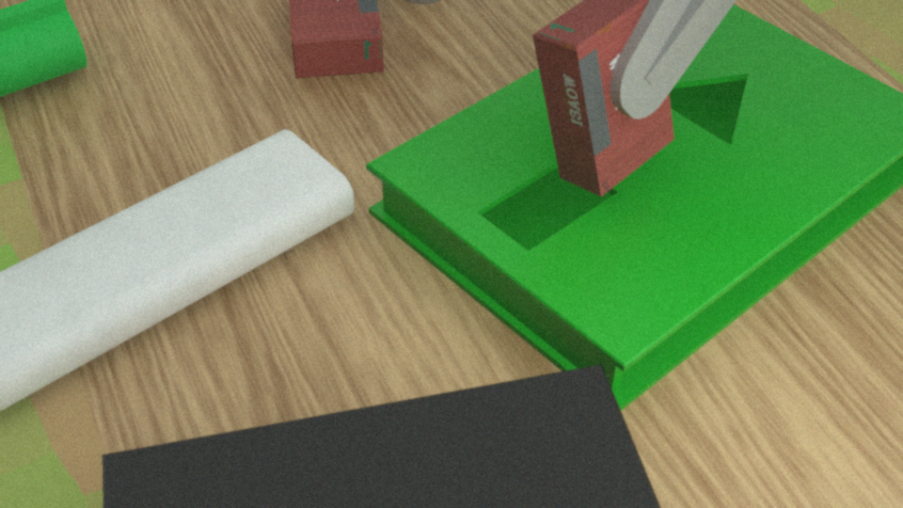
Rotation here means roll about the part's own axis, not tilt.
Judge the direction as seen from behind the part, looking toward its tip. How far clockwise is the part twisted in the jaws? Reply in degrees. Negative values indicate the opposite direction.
0
